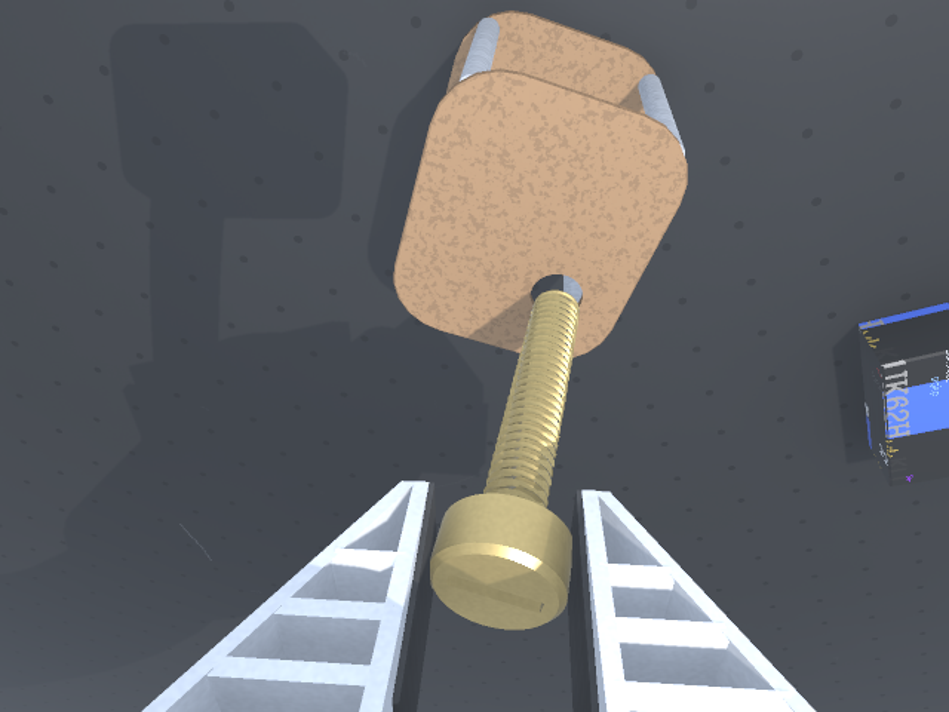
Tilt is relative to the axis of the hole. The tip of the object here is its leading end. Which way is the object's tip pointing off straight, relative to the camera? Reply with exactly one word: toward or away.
away
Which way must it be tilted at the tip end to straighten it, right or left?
left
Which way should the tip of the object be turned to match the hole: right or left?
Left
